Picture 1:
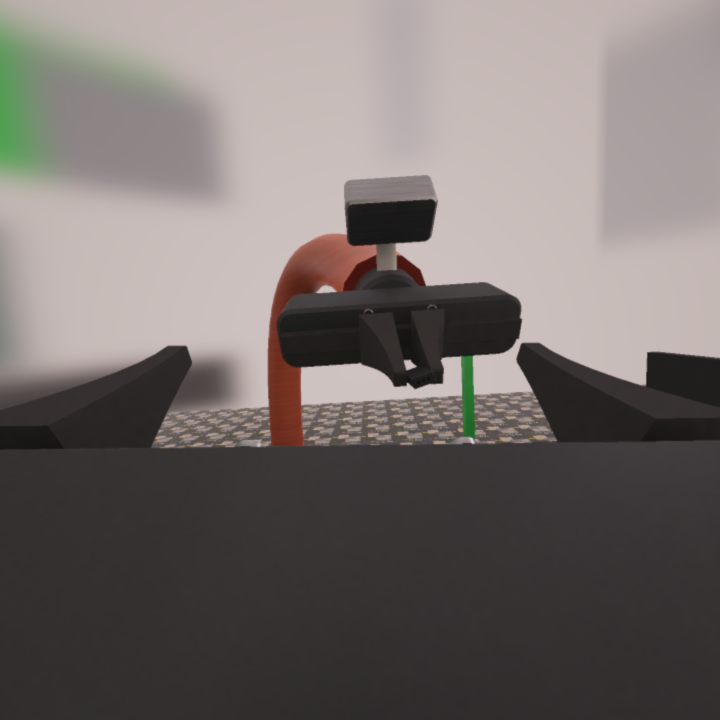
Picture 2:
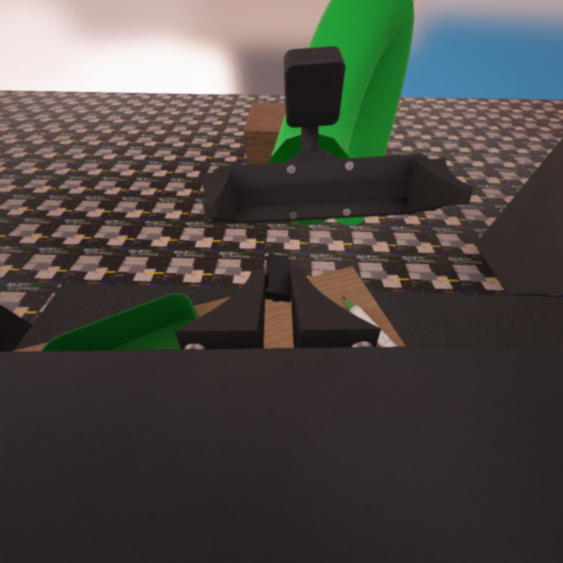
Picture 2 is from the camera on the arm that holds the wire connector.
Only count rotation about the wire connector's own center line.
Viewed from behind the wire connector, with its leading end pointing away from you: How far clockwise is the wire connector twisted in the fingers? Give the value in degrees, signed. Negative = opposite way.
16
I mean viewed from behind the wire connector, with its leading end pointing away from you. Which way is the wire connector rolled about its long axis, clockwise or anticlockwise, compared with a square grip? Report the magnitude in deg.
16 degrees clockwise
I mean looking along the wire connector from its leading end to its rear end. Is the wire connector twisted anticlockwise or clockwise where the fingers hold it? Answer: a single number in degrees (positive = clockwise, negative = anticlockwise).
-16
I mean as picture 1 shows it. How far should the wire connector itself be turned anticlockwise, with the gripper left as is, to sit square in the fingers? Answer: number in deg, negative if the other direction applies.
-16
